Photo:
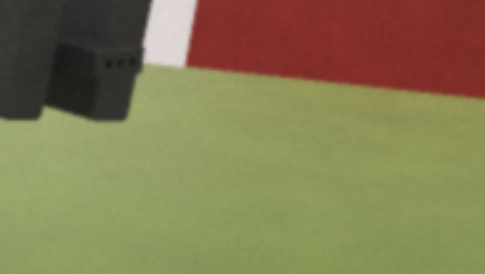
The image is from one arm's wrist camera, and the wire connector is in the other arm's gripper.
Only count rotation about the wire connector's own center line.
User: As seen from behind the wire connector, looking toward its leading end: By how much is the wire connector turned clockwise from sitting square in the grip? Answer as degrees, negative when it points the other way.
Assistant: 5.4
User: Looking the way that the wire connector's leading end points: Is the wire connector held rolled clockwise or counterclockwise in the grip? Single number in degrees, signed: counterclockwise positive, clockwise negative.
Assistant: -5.4
